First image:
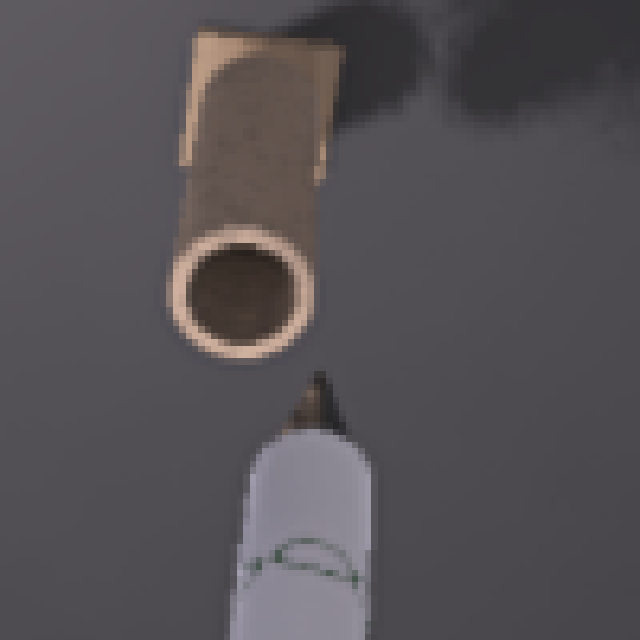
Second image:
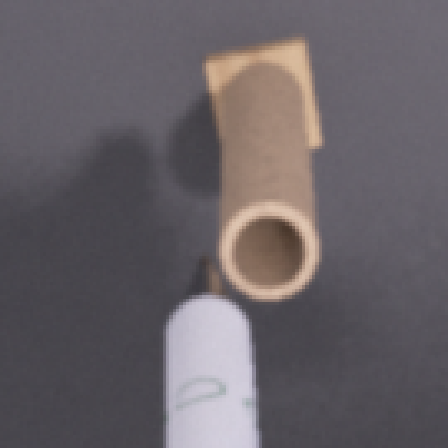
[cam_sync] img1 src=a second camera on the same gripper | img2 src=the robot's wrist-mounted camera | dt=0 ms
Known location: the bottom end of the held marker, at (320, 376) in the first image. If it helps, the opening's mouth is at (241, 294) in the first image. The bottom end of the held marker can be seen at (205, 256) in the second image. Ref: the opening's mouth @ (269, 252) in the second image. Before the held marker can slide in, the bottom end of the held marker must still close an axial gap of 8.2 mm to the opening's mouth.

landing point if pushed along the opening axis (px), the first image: (321, 345)
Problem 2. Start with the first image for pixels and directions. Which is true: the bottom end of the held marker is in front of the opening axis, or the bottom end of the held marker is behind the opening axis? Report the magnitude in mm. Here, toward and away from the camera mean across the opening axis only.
5 mm behind
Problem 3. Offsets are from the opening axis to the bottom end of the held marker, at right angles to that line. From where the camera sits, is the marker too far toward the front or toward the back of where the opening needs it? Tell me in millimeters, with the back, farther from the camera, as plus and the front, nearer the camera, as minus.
+5 mm
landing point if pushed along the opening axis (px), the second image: (206, 234)
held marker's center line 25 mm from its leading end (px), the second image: (208, 334)
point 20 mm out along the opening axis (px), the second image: (271, 311)
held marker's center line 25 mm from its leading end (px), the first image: (311, 481)
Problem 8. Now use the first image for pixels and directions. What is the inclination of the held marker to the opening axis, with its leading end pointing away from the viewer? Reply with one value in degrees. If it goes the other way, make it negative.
0.6
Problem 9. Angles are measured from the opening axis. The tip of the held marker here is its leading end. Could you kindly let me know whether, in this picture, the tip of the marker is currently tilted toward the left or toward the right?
The tip is tilted toward the right.
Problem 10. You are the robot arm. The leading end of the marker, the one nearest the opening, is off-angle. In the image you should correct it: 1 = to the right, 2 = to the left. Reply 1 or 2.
2
